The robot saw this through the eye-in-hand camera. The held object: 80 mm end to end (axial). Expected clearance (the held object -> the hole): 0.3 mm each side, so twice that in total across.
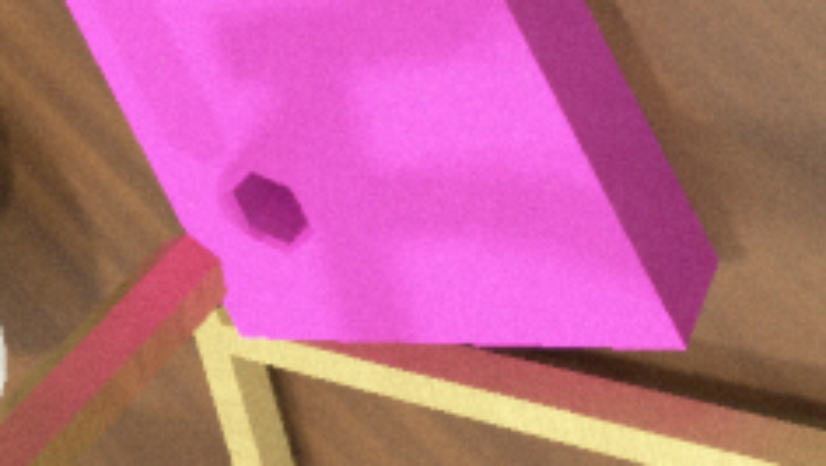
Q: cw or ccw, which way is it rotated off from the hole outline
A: cw

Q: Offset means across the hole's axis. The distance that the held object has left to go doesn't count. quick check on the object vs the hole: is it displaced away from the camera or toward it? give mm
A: away from the camera, 3 mm

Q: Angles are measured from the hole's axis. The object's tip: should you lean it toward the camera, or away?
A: toward

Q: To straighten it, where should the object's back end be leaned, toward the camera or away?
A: It should be leaned away from the camera.
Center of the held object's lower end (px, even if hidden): x=196, y=266
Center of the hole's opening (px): x=267, y=212
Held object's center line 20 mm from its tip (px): x=98, y=369
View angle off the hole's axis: 47°
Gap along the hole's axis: 10 mm
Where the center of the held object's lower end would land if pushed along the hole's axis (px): x=236, y=211
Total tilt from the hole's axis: 7°
